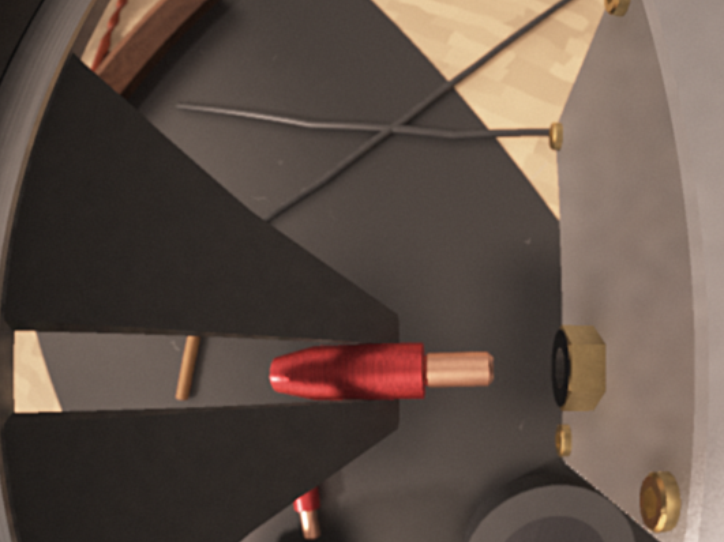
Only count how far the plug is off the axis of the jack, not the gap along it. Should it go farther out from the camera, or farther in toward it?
Farther in toward the camera, 4.0 mm.
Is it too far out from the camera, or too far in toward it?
Too far out from the camera, 4.0 mm.
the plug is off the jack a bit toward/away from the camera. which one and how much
away, 4.0 mm
